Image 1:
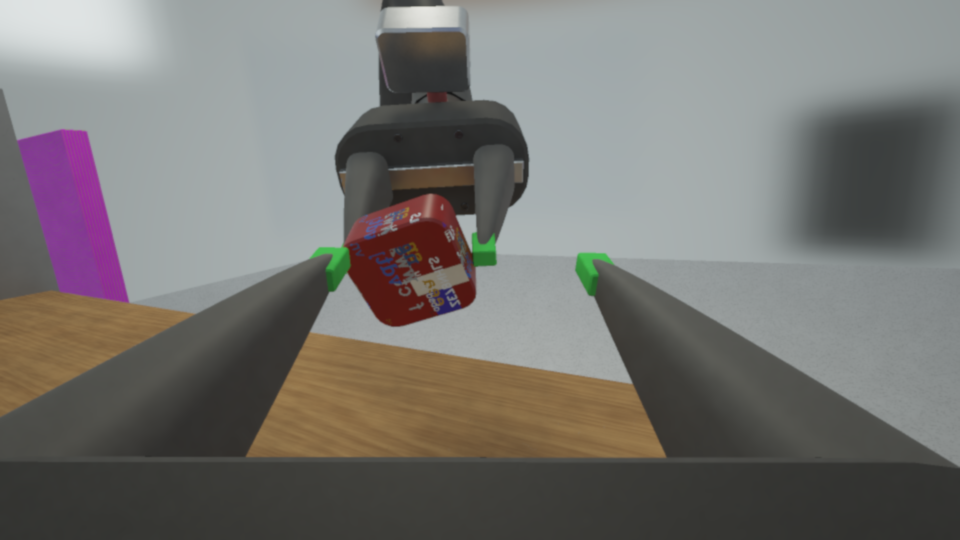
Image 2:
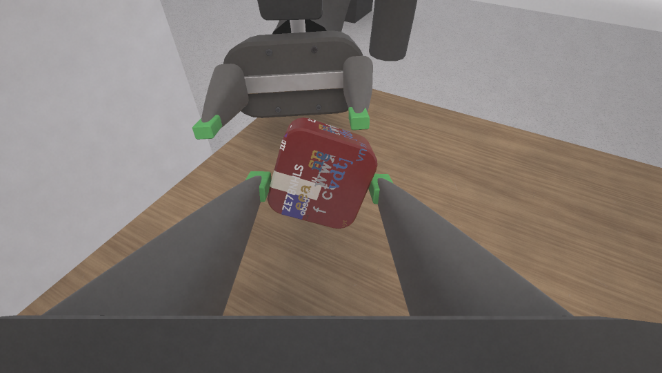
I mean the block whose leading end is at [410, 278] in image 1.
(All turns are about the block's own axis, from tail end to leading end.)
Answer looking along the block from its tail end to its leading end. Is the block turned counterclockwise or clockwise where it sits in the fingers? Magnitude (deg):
Clockwise, 16.5°
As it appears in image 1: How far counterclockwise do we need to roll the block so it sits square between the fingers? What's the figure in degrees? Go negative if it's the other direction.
-16.5
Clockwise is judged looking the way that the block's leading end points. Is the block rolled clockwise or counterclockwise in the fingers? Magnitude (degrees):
Clockwise, 16.5°
